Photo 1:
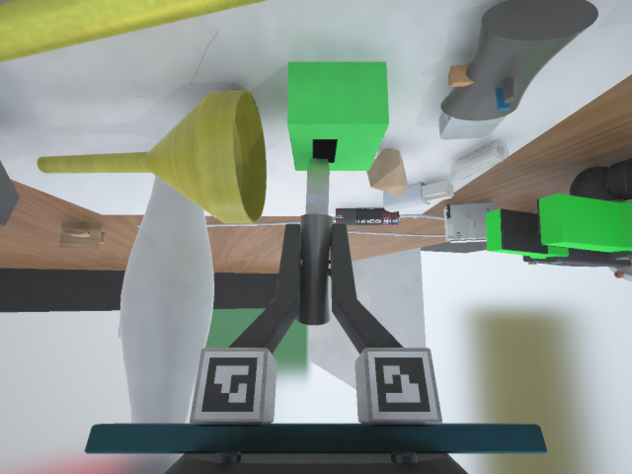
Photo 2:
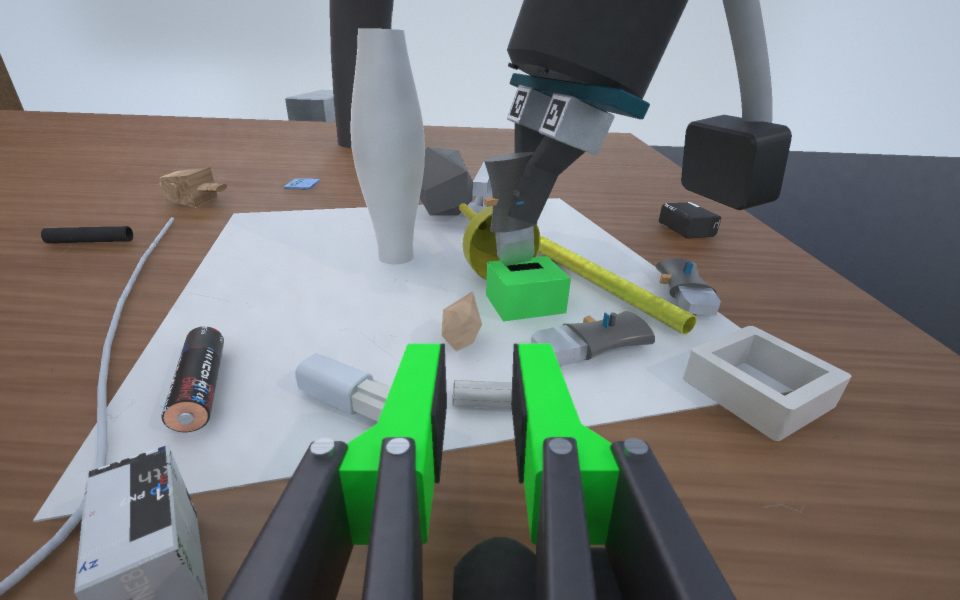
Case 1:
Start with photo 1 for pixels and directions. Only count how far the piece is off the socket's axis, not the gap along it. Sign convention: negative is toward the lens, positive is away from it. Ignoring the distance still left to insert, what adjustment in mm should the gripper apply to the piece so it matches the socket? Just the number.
-4
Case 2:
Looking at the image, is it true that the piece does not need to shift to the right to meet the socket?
No
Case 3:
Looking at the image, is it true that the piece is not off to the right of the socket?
Yes
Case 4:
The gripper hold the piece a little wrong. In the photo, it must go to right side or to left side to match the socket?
Right side
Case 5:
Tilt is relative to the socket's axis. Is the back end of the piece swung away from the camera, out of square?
Yes
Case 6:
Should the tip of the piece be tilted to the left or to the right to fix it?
The tip should be tilted to the left.
